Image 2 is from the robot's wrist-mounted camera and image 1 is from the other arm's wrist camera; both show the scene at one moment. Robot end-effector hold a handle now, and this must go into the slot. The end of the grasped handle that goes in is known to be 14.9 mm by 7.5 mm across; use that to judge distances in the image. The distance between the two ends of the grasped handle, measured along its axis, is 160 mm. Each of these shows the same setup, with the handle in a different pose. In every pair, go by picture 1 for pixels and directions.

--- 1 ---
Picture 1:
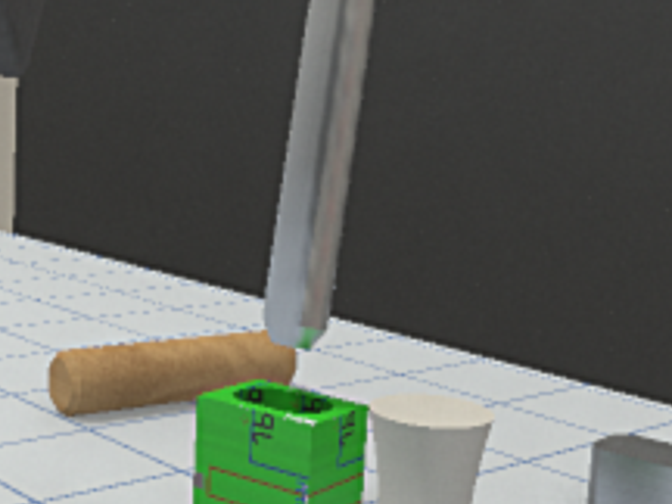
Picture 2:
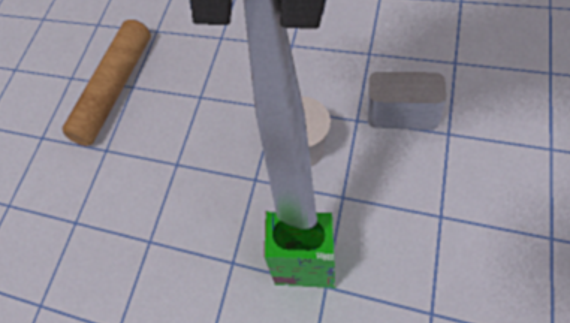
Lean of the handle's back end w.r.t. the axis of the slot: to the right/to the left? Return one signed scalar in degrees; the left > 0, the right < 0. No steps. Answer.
-5

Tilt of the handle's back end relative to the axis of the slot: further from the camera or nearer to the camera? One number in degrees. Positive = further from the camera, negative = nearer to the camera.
9

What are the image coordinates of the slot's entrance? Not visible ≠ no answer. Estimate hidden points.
(282, 400)

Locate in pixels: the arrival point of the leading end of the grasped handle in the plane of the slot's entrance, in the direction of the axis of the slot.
(288, 399)

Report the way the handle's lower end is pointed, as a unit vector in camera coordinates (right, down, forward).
[-0.15, 0.99, -0.01]

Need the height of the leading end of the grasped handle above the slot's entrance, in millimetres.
10

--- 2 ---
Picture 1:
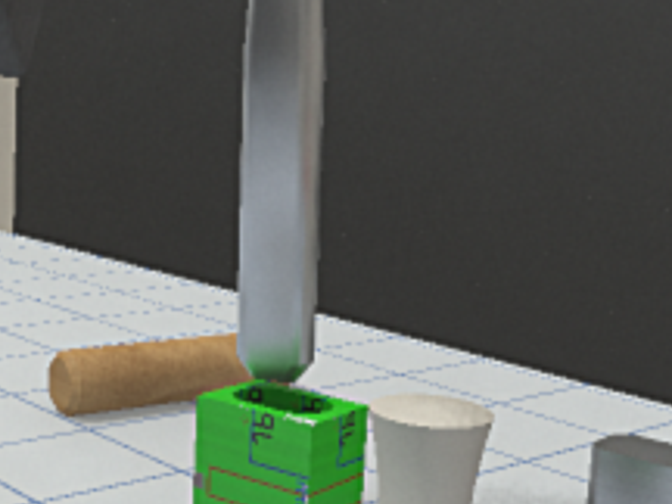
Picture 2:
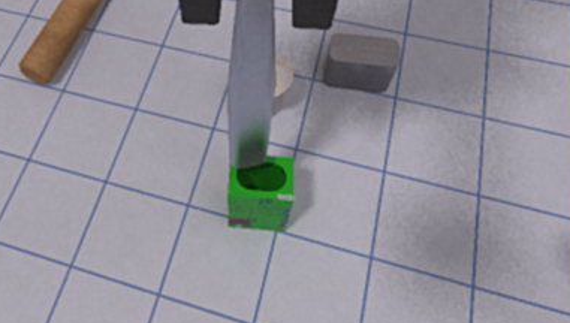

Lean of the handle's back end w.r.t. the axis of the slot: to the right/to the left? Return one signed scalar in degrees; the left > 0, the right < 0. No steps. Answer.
1

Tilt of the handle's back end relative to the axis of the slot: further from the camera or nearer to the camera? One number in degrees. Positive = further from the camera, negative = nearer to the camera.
-1

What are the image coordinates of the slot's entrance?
(282, 400)

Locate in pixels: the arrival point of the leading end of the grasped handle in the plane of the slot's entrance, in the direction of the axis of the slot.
(274, 389)

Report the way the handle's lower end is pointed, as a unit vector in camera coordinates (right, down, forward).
[-0.02, 0.99, 0.16]

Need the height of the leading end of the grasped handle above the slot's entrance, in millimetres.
2

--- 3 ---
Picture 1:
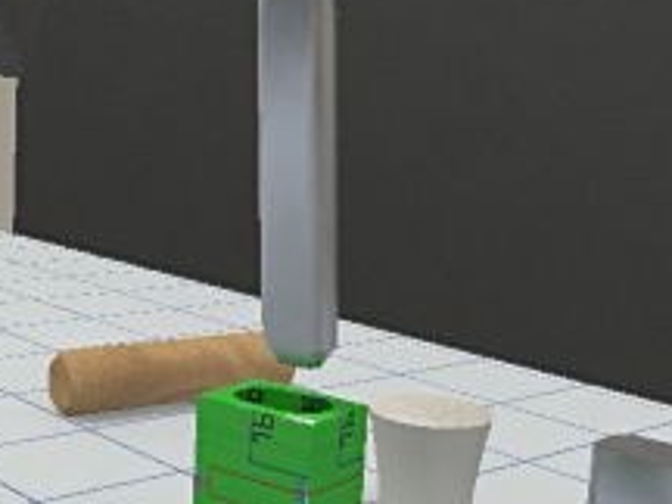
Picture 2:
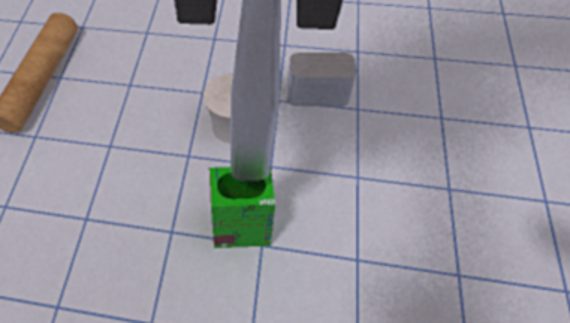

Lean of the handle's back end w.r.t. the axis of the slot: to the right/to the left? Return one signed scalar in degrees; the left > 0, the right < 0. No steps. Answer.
4

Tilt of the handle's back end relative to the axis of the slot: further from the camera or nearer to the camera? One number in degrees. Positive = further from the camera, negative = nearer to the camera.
-5

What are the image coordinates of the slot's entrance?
(282, 400)

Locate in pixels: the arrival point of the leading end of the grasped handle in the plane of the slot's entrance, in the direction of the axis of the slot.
(297, 403)

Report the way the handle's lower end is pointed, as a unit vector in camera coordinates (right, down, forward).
[0.02, 0.97, 0.22]

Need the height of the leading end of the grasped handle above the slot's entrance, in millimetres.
8

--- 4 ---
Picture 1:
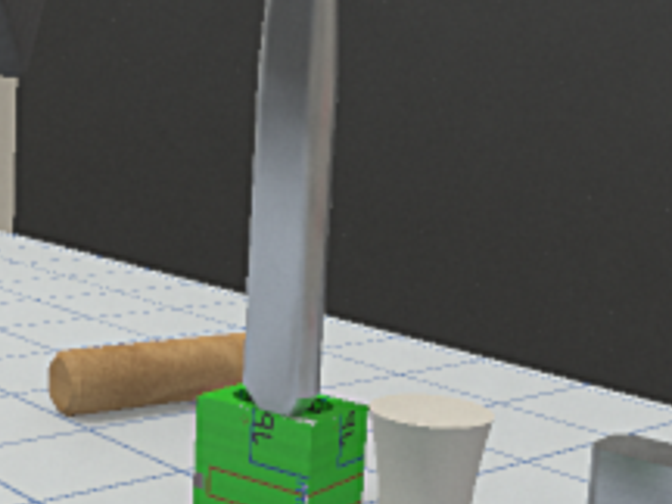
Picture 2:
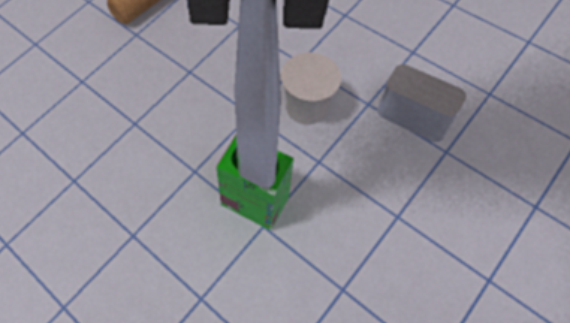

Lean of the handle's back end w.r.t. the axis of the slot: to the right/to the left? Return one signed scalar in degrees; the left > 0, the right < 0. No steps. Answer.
0

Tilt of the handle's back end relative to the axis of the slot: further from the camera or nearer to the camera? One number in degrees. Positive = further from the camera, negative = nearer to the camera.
0

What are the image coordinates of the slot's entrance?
(282, 400)

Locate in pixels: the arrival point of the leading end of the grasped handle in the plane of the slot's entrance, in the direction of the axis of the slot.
(279, 410)

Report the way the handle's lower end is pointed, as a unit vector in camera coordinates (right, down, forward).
[-0.05, 0.99, 0.14]

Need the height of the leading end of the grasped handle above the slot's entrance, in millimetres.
0

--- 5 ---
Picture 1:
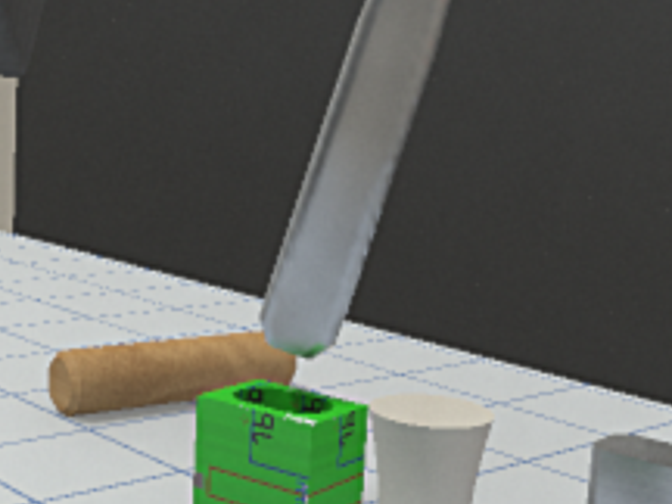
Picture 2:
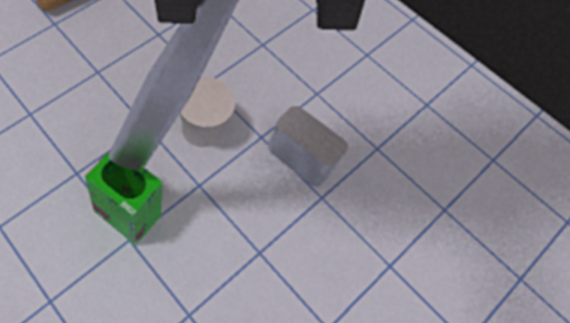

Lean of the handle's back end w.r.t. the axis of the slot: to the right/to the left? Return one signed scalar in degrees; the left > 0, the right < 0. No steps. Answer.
-15

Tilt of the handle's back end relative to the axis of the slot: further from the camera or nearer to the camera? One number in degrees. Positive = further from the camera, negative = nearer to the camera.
0

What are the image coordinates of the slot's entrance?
(282, 400)

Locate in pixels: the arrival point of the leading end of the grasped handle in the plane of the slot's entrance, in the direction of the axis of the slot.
(287, 395)

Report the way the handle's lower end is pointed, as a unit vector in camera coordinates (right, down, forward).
[-0.31, 0.94, 0.15]

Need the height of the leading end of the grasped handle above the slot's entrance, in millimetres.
8
